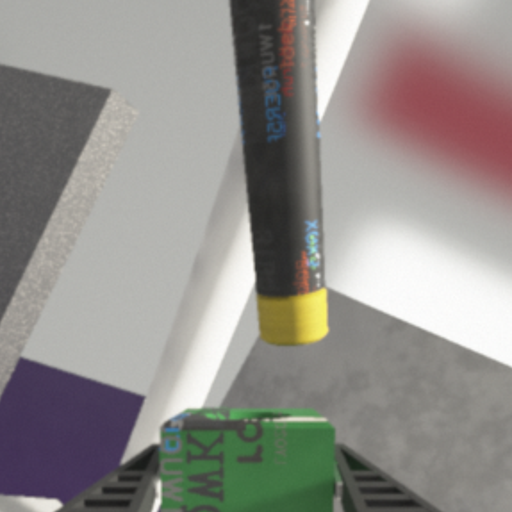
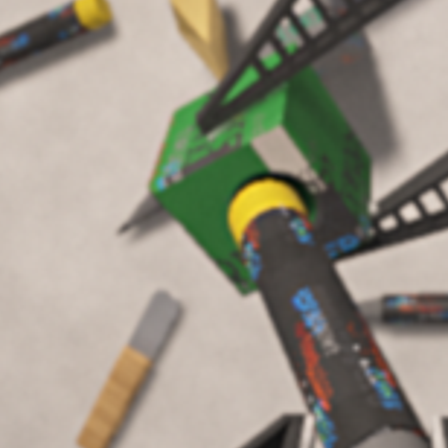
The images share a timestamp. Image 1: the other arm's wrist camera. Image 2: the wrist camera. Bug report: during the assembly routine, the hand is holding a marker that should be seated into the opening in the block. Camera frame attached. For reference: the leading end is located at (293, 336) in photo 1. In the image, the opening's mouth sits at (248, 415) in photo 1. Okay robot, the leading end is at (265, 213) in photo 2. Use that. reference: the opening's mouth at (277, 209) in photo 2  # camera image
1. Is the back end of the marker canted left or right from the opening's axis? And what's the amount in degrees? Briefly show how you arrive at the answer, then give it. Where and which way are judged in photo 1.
Leading end at (293, 336)
50 mm back along its center line: (279, 128)
If it were straight, that would be at (296, 143)
The difference has a component of 18.0 px left
At about 4.07 px/mm, that's 18.0 / 4.07 = 4.4 mm
Its back end leans asin(4.4 / 50) = 5° that way, so its leading end points right
Answer: 5 degrees left
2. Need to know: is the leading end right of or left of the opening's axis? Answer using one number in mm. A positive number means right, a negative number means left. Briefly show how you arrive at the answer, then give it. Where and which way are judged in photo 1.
Leading end at (293, 336), opening at (248, 415)
Gap along the axis ≈ 22.1 mm
Pushed straight in, it lands at (292, 418)
Its miss has a component of 44.0 px right
Scale that way ≈ 3.57 px/mm
Offset = 44.0 / 3.57 = 12.3 mm
Answer: 12.3
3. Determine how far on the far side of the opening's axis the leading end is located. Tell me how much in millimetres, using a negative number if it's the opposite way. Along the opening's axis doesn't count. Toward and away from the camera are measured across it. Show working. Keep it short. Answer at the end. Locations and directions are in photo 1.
Photo 1: leading end at (293, 336), opening at (248, 415)
Photo 2: leading end at (265, 213), opening at (277, 209)
Let g be the gap along the axis, d the offset away from photo 1's camera, and s the offset to the right in photo 1
s ≈ 12.3 mm
In photo 1 it looks 21.3 mm out along the axis: 1.0 g + 0.09 d = 21.3
In photo 2 it looks -2.8 mm across the axis (right is positive): -0.76 d - 0.65 s = -2.8
Solving: g = 21.9 mm, d = -6.8 mm
Answer: -6.8
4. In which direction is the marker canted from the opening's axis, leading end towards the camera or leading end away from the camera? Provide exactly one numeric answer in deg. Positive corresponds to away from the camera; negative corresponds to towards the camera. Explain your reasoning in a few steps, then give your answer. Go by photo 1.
If it were straight, the marker would be seen about 93° from end-on
It's seen about 73° from end-on
Its back end leans 93 - 73 = 20° towards the camera, so its leading end points away from the camera
Answer: 20
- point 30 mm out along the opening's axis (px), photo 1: (248, 309)
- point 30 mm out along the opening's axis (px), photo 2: (266, 278)
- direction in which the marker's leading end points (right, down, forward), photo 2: [-0.32, -0.61, 0.72]
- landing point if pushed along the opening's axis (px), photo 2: (273, 165)
